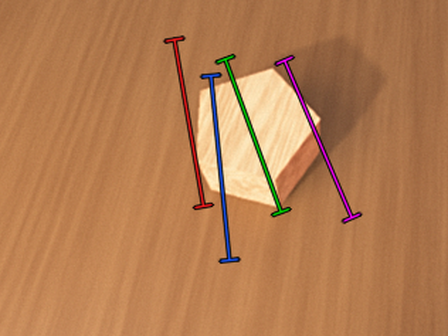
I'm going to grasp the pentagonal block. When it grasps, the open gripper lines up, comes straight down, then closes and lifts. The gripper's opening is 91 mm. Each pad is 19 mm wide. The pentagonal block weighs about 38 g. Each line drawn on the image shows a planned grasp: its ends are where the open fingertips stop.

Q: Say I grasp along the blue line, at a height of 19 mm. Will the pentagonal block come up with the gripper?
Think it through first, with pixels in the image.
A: Open fingertips: (210, 75) and (229, 260)
Way in: clear.
The fingers overlap it by 13 mm from their tips.
Width at the pads: 41 mm
Once gripped, the pads press on it about 20° from head-on.
Weight: about 38 g
Center of mass: (256, 139), 18 mm horizontally from the middle of where it's gripped
The pads can hold that.
Answer: Yes.
